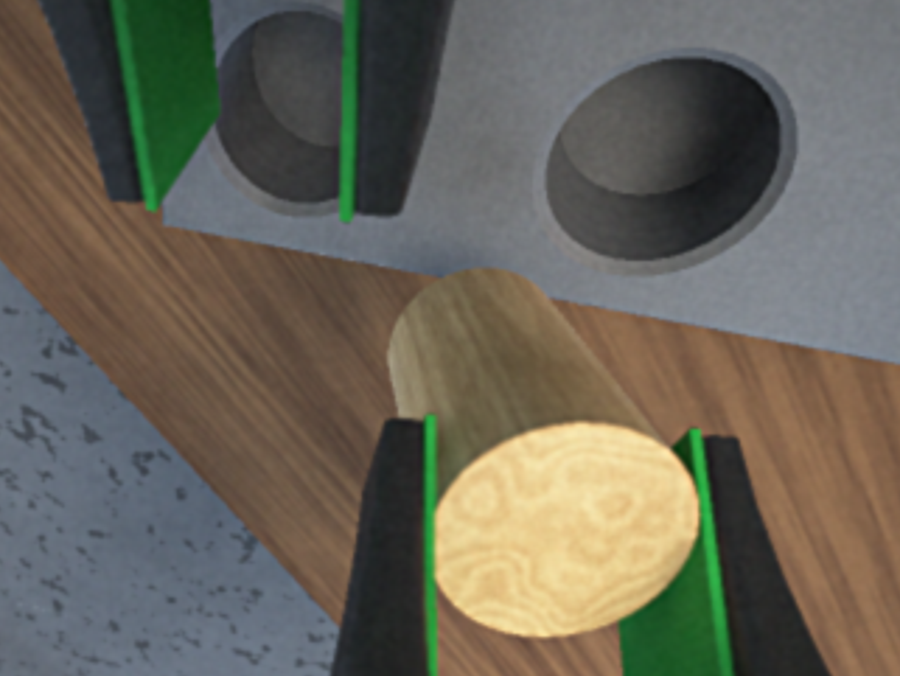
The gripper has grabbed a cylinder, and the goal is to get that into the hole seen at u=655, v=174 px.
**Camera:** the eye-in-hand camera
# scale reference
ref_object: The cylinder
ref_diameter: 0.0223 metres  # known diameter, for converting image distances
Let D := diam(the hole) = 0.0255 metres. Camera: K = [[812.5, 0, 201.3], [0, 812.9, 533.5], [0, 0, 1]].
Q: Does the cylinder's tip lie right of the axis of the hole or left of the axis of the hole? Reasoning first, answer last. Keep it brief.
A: Leading end at [472, 350], hole at [655, 174]
Gap along the axis ≈ 15.5 mm
Pushed straight in, it lands at [489, 286]
Its miss has a component of 143.0 px left
Scale that way ≈ 8.0 px/mm
Offset = 143.0 / 8.0 = 17.9 mm
Answer: Left

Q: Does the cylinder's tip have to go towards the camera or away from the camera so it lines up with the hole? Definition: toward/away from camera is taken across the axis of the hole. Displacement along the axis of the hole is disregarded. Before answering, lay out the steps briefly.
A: Leading end at [472, 350], hole at [655, 174]
Gap along the axis ≈ 15.5 mm
Pushed straight in, it lands at [489, 286]
Its miss has a component of 118.8 px away from the camera
Scale that way ≈ 6.98 px/mm
Offset = 118.8 / 6.98 = 17.0 mm
Answer: Towards

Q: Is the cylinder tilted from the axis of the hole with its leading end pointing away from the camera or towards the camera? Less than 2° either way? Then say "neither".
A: Away

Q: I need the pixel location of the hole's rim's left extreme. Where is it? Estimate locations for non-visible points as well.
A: [545, 172]

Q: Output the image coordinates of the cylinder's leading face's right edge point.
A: [557, 350]

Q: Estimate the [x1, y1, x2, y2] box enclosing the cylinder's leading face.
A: [388, 267, 558, 425]

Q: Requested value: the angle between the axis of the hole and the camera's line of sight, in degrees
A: 27°

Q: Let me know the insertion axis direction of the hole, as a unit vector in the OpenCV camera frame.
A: [0.35, -0.74, 0.57]

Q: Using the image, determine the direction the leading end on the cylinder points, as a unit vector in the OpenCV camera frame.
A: [0.11, -0.54, 0.83]
